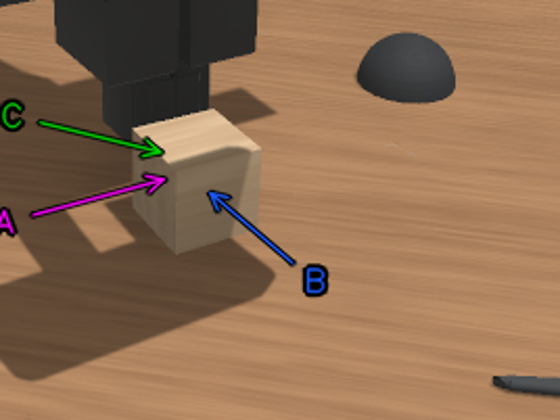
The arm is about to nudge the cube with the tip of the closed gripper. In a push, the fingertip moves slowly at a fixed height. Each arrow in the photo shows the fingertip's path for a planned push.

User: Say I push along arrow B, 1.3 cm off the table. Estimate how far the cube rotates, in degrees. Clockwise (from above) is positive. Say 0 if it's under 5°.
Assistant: 0
